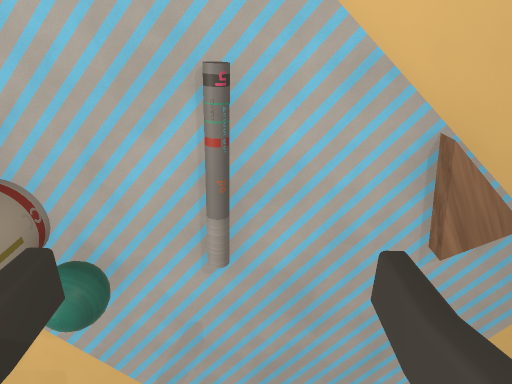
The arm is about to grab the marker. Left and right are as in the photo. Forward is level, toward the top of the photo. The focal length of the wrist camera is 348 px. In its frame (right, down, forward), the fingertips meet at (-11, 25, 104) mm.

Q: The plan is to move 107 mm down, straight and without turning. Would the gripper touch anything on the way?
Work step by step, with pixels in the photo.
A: Path of the gripper's tip: (217, 276) to (235, 160)
Height above the table: 140 mm to 33 mm
Nothing is in the way.
Answer: No.

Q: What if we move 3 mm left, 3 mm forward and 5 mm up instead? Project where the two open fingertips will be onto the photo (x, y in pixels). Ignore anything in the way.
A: (37, 278) and (372, 280)

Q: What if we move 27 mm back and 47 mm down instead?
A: (126, 259) and (333, 261)
